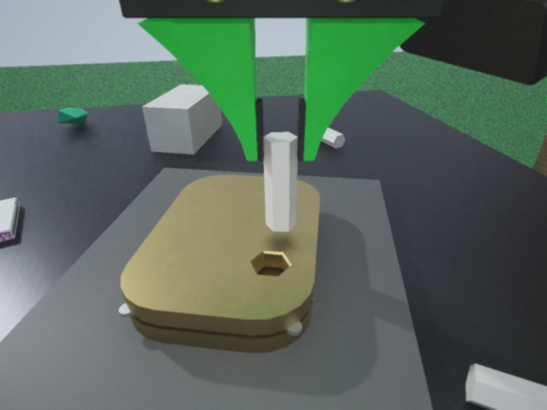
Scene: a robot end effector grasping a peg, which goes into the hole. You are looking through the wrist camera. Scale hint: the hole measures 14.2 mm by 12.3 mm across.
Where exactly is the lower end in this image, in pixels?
(281, 223)
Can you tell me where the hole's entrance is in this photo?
(270, 263)
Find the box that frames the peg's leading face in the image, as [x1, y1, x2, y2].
[266, 216, 295, 231]
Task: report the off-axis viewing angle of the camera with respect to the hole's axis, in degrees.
49 degrees
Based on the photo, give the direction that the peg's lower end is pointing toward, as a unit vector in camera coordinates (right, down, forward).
[0.01, 0.87, 0.50]
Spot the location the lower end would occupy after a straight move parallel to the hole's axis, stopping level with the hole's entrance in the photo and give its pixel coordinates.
(281, 234)
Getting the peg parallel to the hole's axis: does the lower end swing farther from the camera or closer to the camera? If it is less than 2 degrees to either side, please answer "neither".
neither
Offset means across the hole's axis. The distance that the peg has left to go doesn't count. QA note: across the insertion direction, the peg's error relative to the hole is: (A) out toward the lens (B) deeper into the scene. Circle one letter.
B
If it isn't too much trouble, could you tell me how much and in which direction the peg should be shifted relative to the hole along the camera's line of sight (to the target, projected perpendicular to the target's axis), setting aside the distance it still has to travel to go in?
18 mm toward the camera
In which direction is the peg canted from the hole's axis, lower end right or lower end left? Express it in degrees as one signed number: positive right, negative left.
0
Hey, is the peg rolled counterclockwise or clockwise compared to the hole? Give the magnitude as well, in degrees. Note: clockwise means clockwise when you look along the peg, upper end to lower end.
counterclockwise, 8 degrees
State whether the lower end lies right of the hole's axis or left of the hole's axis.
right
